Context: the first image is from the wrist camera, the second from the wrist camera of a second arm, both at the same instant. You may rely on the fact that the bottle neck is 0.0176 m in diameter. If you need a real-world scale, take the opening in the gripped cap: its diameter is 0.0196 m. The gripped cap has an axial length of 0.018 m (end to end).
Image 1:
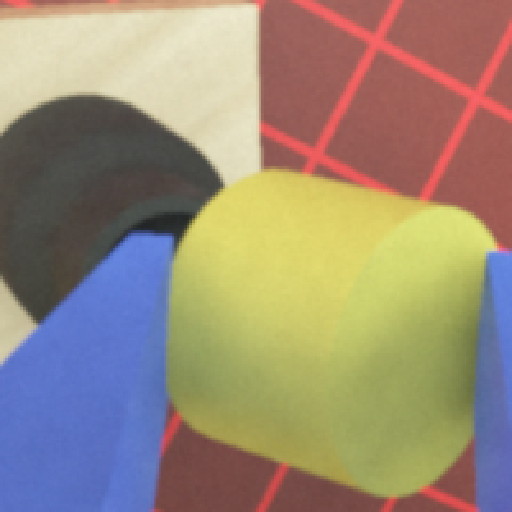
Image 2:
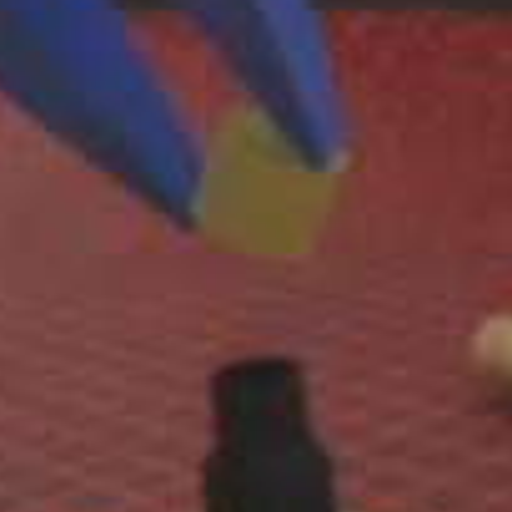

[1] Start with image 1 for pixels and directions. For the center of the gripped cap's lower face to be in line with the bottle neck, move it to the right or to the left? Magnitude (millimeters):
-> 0 mm
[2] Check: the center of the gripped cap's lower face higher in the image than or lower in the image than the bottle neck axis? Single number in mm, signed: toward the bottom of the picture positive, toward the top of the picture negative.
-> -5
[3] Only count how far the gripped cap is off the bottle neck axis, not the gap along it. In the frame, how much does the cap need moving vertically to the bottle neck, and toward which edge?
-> 5 mm, toward the bottom edge
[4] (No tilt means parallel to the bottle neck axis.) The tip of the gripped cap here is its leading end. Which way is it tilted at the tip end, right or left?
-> left
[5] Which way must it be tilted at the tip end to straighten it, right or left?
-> right
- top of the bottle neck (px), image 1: (170, 285)
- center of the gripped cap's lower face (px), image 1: (254, 303)
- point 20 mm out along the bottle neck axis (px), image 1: (232, 344)
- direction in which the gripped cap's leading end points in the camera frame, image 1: [-0.80, -0.12, 0.59]
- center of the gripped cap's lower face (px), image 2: (251, 228)
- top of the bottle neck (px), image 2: (255, 370)
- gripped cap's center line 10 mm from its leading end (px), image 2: (270, 179)
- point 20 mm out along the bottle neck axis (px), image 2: (242, 263)
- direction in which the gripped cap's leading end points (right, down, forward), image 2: [-0.29, 0.83, 0.49]
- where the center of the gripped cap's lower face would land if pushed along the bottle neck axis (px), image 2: (266, 361)
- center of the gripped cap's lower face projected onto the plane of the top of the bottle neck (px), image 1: (173, 234)
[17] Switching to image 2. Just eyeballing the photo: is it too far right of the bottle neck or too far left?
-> It's too far right.
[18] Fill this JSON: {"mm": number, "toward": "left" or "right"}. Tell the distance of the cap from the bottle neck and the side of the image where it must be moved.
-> {"mm": 2, "toward": "left"}
